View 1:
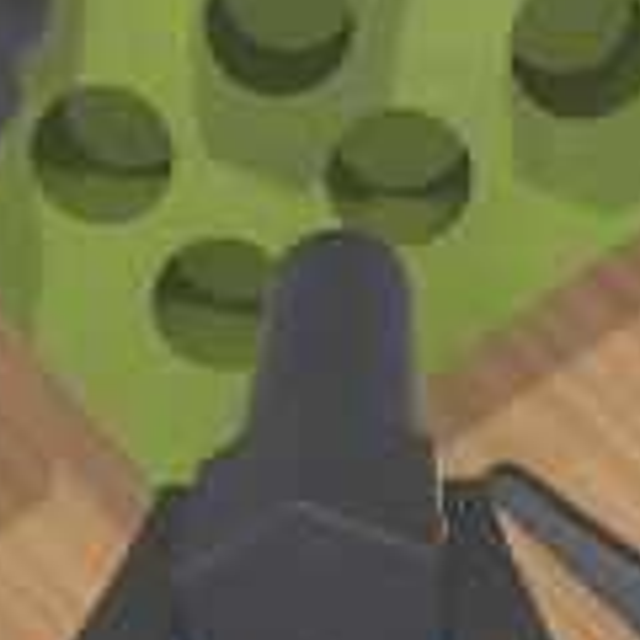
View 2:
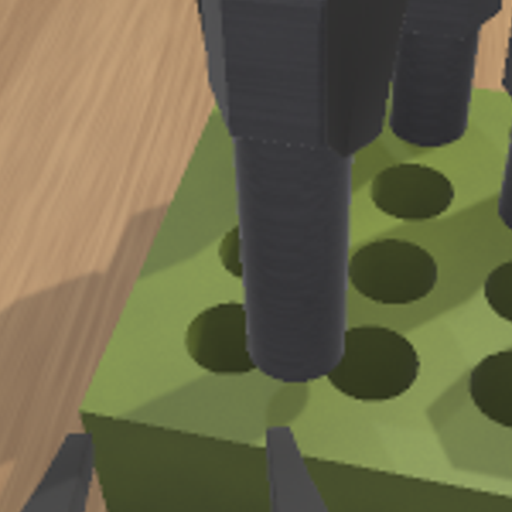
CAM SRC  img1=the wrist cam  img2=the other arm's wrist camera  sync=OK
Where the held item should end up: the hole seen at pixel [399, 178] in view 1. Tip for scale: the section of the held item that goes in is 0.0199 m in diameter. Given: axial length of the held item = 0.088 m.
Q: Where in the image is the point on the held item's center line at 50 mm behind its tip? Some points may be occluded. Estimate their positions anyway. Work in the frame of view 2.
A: (293, 157)

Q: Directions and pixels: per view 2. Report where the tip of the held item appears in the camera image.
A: (296, 343)

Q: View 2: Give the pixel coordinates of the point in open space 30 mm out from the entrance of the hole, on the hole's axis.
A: (377, 265)

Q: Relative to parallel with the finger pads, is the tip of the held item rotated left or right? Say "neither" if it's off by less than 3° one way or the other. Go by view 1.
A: neither

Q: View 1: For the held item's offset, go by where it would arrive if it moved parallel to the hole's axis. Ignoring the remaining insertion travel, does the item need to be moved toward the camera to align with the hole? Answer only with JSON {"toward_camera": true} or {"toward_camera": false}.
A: {"toward_camera": true}

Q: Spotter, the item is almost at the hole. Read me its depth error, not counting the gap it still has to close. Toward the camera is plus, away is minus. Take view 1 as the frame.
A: -14.2 mm

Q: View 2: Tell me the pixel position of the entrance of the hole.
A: (371, 362)

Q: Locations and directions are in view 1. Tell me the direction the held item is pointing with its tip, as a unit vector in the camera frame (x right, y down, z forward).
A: [-0.02, -0.33, 0.94]

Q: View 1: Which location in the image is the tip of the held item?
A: (339, 298)

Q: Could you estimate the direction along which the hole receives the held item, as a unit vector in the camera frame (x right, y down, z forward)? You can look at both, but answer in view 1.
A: [-0.02, -0.33, 0.94]

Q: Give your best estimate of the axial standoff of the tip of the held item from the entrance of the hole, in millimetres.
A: 10.0 mm

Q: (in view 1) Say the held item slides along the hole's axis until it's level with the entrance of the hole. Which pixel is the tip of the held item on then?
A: (341, 273)

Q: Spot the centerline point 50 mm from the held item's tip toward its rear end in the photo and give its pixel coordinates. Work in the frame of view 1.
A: (327, 457)

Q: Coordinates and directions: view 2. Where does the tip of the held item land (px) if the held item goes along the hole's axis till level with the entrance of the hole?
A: (296, 373)
